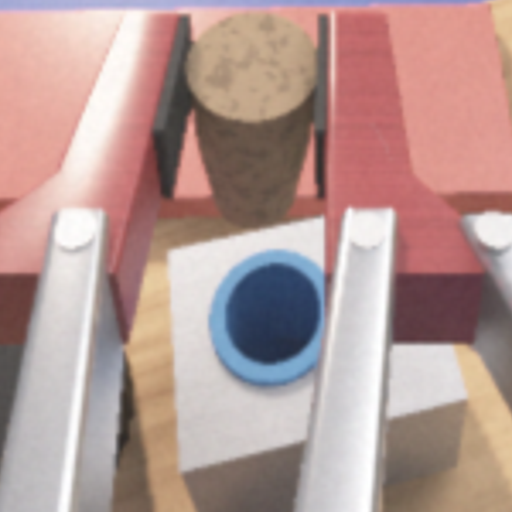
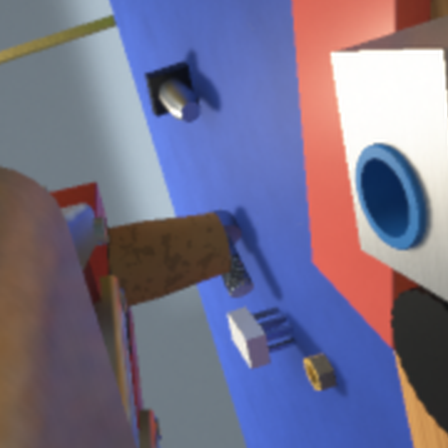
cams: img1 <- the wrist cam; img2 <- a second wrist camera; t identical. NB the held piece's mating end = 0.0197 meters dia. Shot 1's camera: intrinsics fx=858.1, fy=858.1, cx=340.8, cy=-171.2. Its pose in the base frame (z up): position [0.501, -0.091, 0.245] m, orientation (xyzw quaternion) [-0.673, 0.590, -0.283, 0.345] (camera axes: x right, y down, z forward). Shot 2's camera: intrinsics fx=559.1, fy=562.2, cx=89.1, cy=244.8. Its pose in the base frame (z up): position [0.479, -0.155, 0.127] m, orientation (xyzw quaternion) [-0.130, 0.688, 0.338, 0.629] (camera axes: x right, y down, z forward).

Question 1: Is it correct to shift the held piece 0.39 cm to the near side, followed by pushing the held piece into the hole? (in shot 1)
No. Swing the held piece's rear end 5° left, pivoting on its tip. Then make that move, and push it straight in.

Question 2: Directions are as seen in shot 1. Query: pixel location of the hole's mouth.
(273, 311)

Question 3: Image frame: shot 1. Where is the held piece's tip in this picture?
(254, 188)

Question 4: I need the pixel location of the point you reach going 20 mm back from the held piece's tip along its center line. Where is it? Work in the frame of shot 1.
(254, 123)

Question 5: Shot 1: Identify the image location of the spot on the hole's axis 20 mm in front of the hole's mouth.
(265, 264)

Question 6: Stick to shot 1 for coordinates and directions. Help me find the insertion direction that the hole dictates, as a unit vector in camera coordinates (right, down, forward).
[0.03, 0.80, 0.60]

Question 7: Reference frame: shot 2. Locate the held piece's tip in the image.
(219, 242)

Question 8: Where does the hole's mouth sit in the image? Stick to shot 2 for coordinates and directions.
(383, 198)

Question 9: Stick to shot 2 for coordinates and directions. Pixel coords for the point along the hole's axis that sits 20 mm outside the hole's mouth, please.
(304, 223)

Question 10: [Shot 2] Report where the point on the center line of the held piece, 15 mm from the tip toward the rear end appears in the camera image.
(161, 256)

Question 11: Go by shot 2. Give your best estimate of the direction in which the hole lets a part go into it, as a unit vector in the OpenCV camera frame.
[0.95, -0.30, -0.02]

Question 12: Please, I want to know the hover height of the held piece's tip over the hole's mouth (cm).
4.02

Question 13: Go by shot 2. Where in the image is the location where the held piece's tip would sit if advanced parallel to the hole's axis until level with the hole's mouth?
(374, 193)

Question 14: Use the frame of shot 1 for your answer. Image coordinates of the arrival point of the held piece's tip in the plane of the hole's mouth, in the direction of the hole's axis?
(271, 292)

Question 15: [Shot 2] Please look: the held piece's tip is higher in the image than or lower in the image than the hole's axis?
Higher
